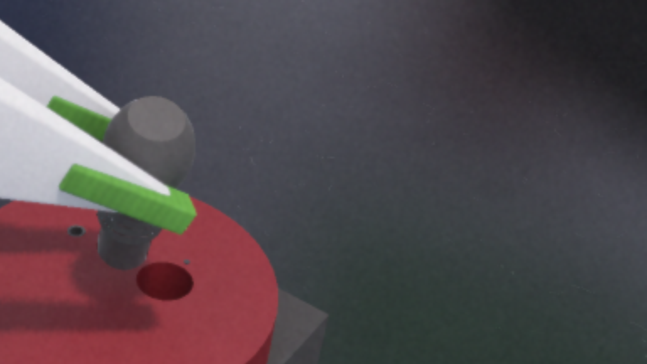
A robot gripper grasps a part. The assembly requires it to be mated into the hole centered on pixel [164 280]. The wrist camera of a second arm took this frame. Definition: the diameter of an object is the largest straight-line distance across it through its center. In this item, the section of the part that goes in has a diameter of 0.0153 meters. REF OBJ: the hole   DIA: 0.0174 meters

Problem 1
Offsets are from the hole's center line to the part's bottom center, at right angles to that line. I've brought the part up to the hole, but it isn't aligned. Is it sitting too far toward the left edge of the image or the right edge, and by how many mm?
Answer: The left edge, 13 mm

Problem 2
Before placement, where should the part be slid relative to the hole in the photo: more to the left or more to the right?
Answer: It should be slid more to the right.

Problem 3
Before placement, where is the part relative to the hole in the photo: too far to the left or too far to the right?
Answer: It's too far to the left.

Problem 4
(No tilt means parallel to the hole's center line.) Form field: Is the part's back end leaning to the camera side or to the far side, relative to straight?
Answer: The back end leans 17° to the camera side.

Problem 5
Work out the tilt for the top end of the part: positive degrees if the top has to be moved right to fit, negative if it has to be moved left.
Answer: -6°

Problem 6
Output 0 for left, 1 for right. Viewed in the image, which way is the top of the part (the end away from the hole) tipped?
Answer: 1

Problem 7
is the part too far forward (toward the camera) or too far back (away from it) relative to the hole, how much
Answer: too far forward, 1 mm

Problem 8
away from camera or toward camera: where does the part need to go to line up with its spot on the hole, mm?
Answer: away from camera, 1 mm
